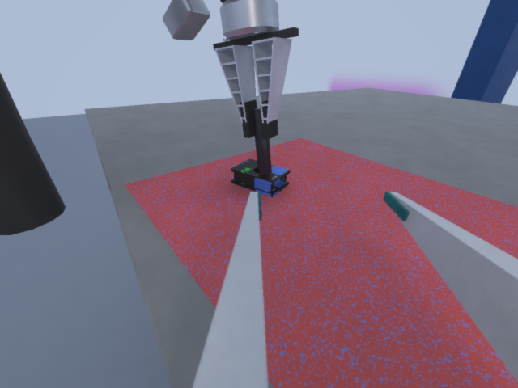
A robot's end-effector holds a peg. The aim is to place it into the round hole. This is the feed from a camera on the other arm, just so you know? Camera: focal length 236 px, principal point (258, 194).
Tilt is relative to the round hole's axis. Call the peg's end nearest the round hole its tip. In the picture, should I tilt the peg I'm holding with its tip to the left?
Yes
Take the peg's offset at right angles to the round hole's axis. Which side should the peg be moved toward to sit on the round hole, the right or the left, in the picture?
left
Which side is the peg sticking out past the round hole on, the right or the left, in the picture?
right
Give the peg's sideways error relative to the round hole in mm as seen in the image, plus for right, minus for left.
+5 mm
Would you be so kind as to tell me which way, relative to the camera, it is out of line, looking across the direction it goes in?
Toward the camera
